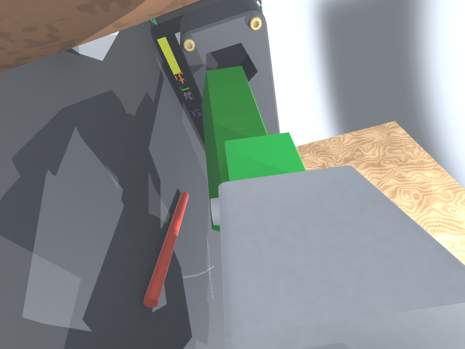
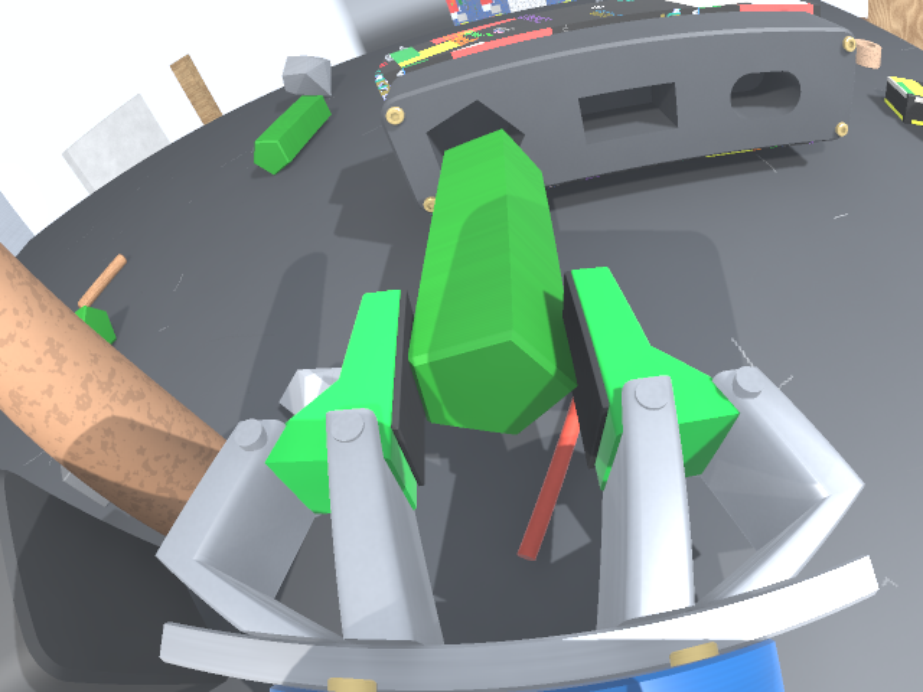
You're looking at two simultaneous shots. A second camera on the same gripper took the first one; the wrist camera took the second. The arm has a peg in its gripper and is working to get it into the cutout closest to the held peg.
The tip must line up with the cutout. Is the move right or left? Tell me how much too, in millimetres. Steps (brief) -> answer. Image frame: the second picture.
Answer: Tip at (490, 173), cutout at (475, 147)
Gap along the axis ≈ 12.3 mm
Pushed straight in, it lands at (487, 155)
Its miss has a component of 10.9 px right
Scale that way ≈ 3.15 px/mm
Offset = 10.9 / 3.15 = 3.5 mm
Answer: left, 3.5 mm

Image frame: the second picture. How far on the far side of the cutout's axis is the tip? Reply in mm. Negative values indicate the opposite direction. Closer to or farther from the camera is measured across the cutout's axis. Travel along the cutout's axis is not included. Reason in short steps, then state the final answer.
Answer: The second picture: tip at (490, 173), cutout at (475, 147)
The first picture: tip at (226, 90), cutout at (229, 71)
Let g be the gap along the axis, d the offset away from the second picture's camera, and s the offset to the right in the second picture
s ≈ 3.5 mm
In the second picture it looks 8.2 mm out along the axis: 0.41 g + 0.91 d - 0.02 s = 8.2
In the first picture it looks 8.6 mm out along the axis: 0.48 g - 0.09 d + 0.87 s = 8.6
Solving: g = 12.2 mm, d = 3.6 mm
Answer: 3.6

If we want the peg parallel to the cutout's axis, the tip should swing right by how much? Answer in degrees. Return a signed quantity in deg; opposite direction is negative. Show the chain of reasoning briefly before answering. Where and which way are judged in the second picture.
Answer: Tip at (490, 173)
50 mm back along its center line: (490, 278)
If it were straight, that would be at (505, 280)
The difference has a component of 15.0 px left
At about 4.64 px/mm, that's 15.0 / 4.64 = 3.2 mm
Its back end leans asin(3.2 / 50) = 4° that way, so its tip points right
Answer: -4

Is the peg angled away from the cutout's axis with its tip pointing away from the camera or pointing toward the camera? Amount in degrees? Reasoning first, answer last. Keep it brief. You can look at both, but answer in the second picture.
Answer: If it were straight, the peg would be seen about 28° from end-on
It's seen about 27° from end-on
Its back end leans 28 - 27 = 1° toward the camera, so its tip points away from the camera
Answer: away, 1°

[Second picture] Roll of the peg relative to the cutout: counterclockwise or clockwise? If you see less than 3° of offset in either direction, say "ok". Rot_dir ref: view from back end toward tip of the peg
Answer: clockwise

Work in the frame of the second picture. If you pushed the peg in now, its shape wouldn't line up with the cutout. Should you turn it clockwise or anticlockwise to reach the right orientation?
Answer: Turn it anticlockwise.
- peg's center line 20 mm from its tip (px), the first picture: (231, 110)
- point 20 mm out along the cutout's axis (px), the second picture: (478, 175)
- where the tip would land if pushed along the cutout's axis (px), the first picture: (224, 78)
